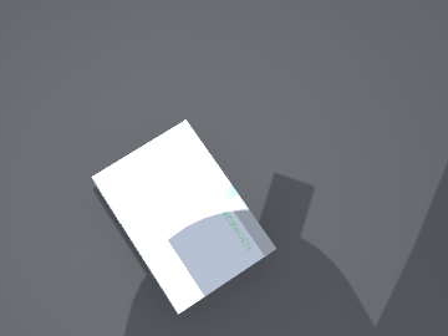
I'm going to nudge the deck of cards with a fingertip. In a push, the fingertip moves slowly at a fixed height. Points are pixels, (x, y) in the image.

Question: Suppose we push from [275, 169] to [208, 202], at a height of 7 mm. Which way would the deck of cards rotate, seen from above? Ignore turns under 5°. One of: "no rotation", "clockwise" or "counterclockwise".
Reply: no rotation

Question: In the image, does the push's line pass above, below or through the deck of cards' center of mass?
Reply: Through it

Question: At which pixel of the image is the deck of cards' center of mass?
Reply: [182, 215]

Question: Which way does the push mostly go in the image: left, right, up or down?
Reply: left
